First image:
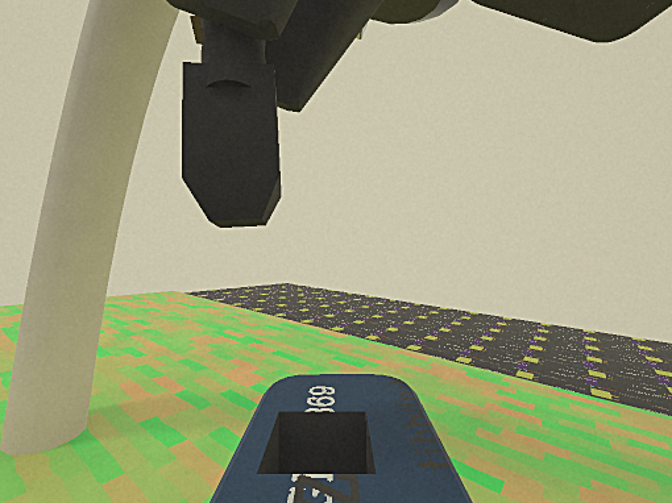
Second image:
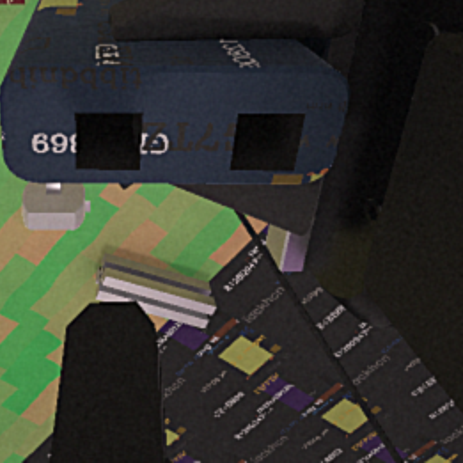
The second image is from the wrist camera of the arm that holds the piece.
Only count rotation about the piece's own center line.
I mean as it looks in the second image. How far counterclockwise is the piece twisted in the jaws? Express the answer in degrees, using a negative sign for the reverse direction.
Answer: 9

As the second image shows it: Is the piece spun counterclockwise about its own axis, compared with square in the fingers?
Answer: yes

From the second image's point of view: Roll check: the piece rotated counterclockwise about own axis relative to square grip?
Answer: yes
